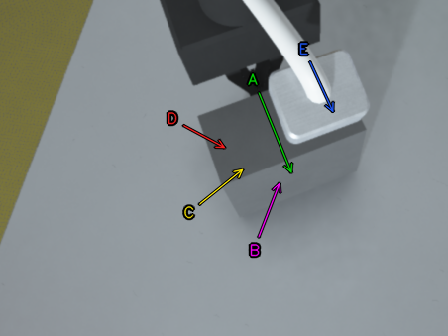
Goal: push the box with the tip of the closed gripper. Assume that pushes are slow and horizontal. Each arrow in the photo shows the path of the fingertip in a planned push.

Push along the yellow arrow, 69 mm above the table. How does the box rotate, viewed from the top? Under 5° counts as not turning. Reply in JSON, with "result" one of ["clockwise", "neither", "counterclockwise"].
{"result": "neither"}
